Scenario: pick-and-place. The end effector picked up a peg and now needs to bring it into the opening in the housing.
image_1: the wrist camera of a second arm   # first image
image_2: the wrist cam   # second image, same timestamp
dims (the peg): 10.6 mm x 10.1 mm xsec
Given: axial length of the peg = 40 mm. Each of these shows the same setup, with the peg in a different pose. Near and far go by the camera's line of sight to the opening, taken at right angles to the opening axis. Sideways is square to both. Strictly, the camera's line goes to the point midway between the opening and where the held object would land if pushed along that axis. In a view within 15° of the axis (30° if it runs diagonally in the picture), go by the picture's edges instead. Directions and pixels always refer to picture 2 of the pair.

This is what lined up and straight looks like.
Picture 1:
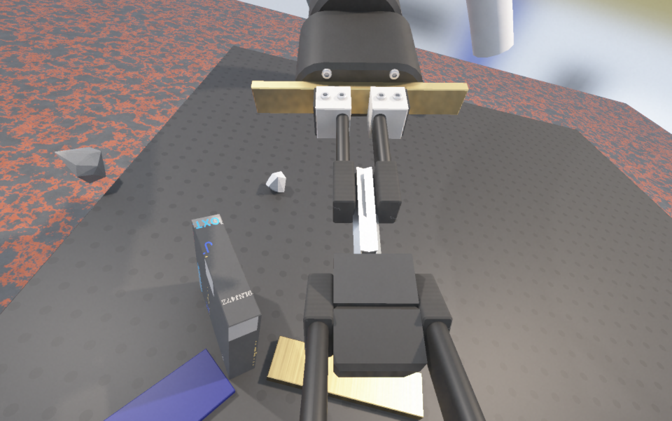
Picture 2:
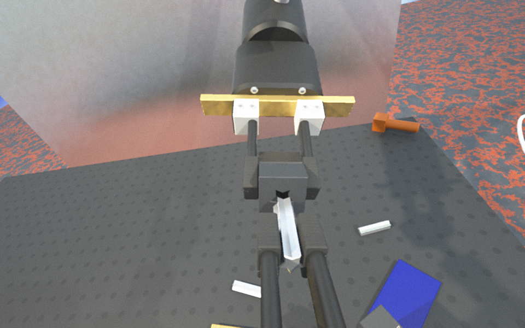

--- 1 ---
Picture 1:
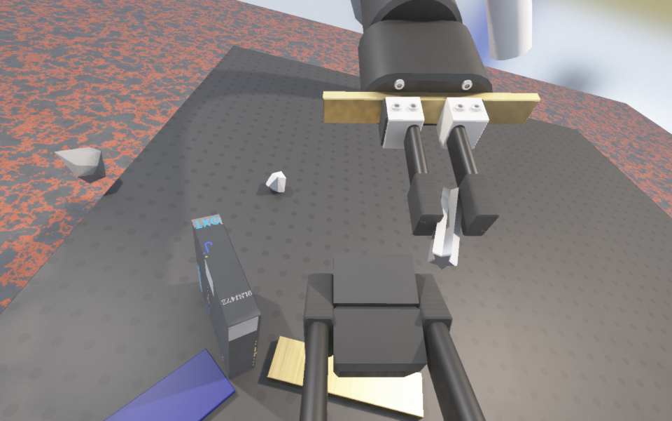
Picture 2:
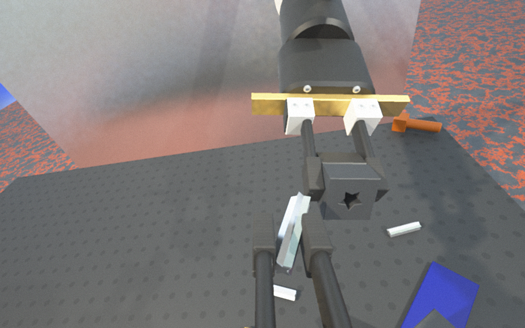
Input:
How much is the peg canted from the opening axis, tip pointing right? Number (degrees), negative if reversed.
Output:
24
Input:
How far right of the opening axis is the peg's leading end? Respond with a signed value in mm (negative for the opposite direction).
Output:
-23.3
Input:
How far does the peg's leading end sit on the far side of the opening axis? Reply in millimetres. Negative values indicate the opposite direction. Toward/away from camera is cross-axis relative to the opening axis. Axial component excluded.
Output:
-13.8
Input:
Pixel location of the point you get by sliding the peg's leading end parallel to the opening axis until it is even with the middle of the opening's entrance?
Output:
(301, 196)
